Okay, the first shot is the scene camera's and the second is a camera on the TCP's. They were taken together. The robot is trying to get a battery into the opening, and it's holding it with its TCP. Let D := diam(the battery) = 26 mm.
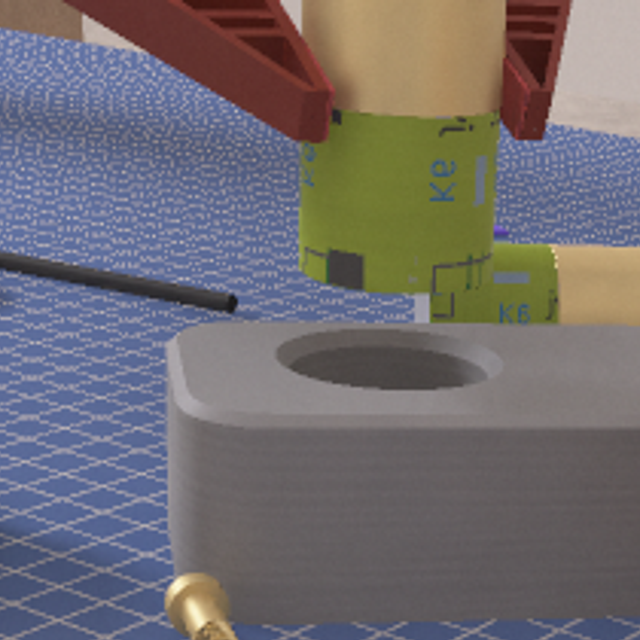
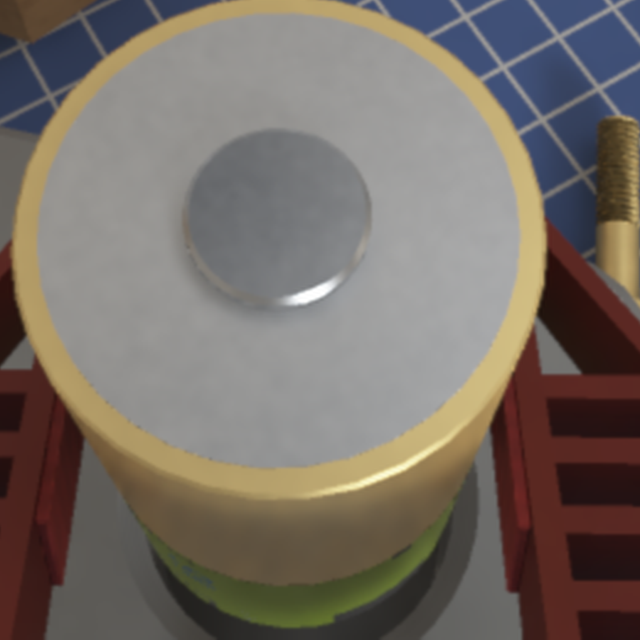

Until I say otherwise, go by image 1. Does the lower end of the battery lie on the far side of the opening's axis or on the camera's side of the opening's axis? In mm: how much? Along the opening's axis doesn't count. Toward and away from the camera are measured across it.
0.5 mm to the camera's side
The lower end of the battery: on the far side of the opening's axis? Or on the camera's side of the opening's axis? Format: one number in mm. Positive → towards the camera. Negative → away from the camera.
0.5
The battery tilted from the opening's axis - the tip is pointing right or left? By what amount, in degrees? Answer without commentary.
0.0°
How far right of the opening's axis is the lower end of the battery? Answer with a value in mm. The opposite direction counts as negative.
0.3
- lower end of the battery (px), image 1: x=395, y=273
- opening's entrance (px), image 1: x=390, y=358
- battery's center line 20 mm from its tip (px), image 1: x=400, y=120
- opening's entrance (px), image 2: x=297, y=489
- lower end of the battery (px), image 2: x=293, y=453
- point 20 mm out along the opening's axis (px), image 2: x=293, y=435
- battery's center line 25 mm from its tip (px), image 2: x=287, y=365
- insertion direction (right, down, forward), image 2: [0.02, 0.48, 0.88]
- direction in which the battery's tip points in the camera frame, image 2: [0.02, 0.48, 0.88]
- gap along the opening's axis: 11.8 mm
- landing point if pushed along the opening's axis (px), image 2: x=295, y=483
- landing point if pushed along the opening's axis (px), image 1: x=392, y=359
